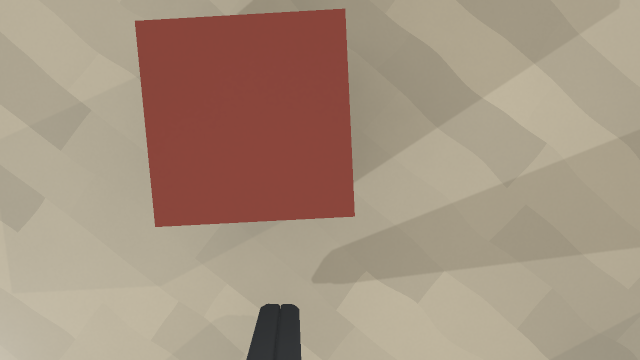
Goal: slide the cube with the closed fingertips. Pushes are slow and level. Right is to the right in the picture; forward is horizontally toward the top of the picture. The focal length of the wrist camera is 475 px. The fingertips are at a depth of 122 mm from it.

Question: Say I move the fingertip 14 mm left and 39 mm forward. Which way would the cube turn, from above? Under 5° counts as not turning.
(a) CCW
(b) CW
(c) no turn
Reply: b

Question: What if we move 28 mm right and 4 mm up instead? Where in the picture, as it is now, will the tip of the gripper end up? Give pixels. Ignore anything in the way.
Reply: (391, 317)

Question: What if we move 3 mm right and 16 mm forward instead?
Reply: (290, 249)

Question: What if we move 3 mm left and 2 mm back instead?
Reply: (269, 318)

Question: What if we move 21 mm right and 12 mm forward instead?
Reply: (363, 264)
